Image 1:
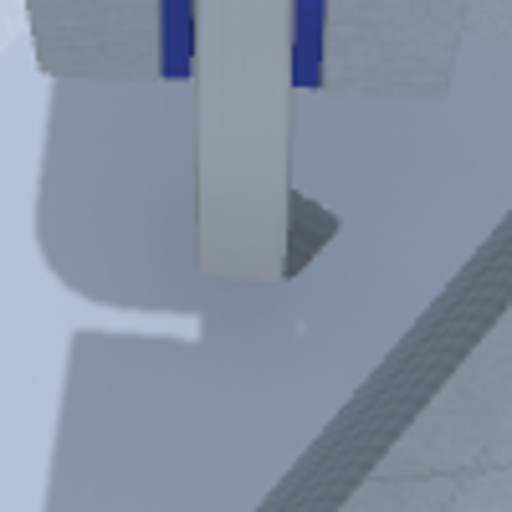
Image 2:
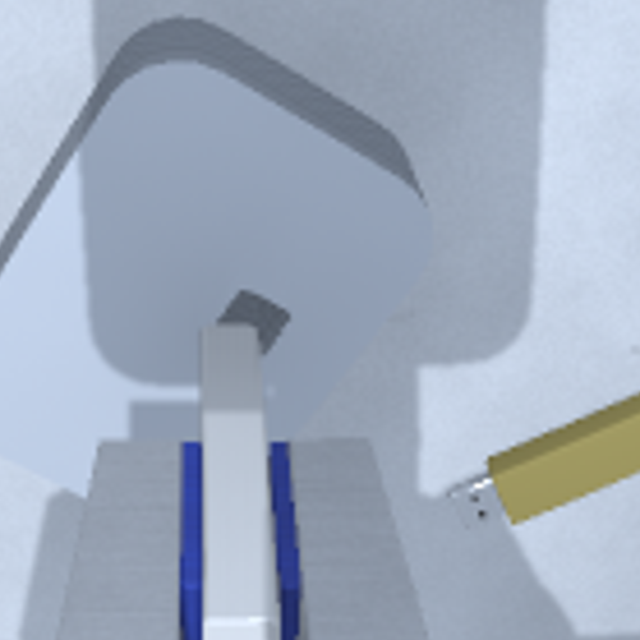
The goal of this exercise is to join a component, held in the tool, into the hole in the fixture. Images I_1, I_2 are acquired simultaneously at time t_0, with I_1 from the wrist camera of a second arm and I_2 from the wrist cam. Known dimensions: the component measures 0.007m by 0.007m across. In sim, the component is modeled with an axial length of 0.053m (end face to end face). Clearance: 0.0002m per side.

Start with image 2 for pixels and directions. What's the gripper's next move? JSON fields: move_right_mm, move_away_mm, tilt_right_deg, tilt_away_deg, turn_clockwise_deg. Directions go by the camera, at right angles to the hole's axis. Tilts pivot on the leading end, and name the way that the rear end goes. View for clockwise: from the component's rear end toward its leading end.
{"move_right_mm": 3.0, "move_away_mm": -2.6, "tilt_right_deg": 0, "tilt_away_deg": 0, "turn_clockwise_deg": 32}
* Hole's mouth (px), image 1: (280, 227)
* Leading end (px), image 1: (242, 244)
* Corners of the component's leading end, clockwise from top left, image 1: (203, 205), (289, 211), (282, 283), (195, 277)
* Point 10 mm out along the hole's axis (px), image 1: (283, 152)
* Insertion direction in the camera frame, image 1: [0.04, 0.44, 0.90]
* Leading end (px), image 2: (229, 349)
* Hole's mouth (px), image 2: (252, 324)
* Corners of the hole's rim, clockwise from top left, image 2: (243, 287), (294, 315), (261, 359), (210, 332)
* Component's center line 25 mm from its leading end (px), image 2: (234, 468)
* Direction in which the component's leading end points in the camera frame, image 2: [0.00, -0.43, 0.90]
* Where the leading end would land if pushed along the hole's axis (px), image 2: (228, 343)
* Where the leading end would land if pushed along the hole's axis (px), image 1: (242, 253)
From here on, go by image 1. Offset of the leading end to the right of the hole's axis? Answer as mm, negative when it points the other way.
-3.0
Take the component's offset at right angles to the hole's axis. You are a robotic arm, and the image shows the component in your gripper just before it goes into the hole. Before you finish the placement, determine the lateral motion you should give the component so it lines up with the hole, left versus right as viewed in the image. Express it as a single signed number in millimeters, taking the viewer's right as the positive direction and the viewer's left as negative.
+3.0 mm
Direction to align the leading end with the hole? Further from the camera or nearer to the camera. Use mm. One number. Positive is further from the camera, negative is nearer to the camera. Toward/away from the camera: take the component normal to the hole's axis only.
2.6
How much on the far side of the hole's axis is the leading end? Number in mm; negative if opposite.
-2.6
